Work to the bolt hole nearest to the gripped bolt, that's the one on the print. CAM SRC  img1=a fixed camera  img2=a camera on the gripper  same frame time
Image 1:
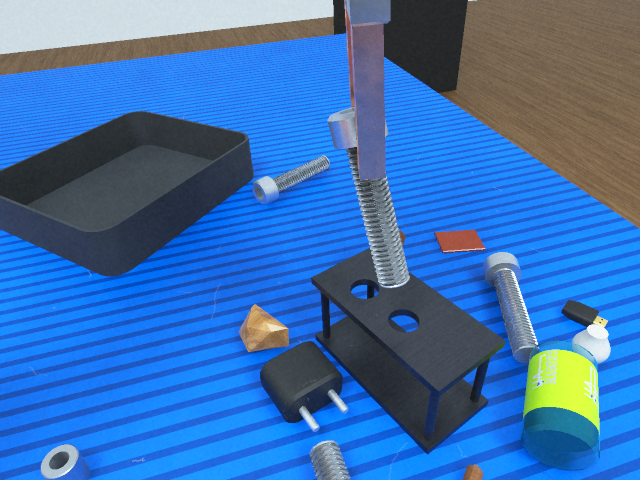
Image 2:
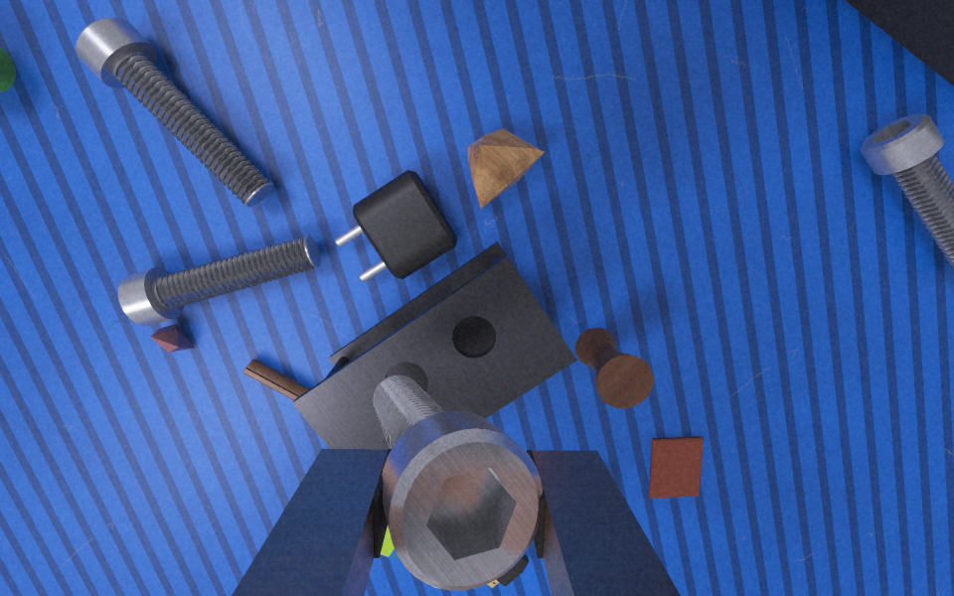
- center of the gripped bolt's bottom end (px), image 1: (394, 281)
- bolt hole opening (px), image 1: (403, 320)
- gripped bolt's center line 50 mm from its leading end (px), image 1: (372, 186)
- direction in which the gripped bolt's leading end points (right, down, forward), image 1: [0.26, 0.90, 0.34]
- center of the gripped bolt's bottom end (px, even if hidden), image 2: (396, 398)
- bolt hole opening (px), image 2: (406, 382)
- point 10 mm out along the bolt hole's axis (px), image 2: (403, 393)
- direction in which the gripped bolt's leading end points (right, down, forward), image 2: [-0.29, 0.01, 0.96]
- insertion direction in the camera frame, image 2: [-0.02, -0.22, 0.98]
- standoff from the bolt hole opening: 28 mm
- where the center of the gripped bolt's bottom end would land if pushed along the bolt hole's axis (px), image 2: (407, 366)
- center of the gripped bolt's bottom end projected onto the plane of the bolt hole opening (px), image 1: (391, 320)

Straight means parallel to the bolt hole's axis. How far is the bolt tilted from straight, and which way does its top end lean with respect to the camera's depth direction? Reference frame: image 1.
13.2 degrees, top end away from the camera

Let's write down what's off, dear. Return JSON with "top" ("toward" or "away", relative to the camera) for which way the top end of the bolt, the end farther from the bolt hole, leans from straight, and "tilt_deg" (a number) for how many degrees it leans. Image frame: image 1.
{"top": "away", "tilt_deg": 13.2}

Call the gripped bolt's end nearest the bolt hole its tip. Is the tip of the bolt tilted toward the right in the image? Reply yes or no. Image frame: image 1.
yes

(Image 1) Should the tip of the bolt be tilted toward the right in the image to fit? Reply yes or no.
no
